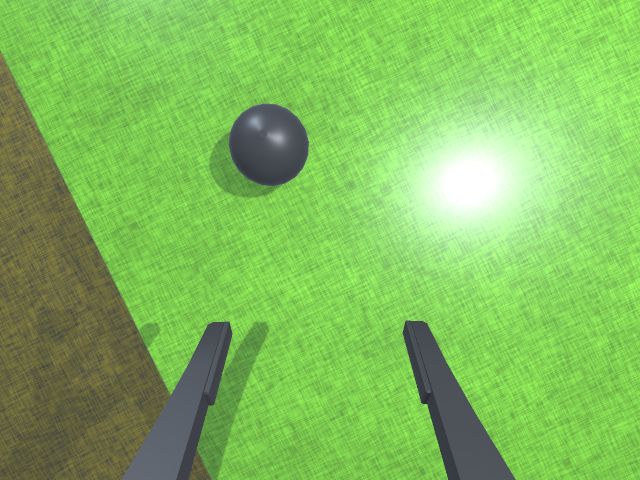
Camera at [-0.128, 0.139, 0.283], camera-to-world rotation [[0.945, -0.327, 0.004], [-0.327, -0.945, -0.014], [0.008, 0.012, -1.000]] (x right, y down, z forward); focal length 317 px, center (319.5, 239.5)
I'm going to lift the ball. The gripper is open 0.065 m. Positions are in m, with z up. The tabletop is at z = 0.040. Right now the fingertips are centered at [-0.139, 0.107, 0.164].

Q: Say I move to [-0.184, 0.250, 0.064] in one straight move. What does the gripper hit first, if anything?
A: The ball

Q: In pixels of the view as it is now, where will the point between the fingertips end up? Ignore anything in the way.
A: [186, 109]

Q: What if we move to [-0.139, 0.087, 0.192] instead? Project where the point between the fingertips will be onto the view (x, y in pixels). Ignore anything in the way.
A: [340, 421]

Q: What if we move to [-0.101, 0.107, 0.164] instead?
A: [412, 293]

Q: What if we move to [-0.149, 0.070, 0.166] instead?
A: [324, 430]
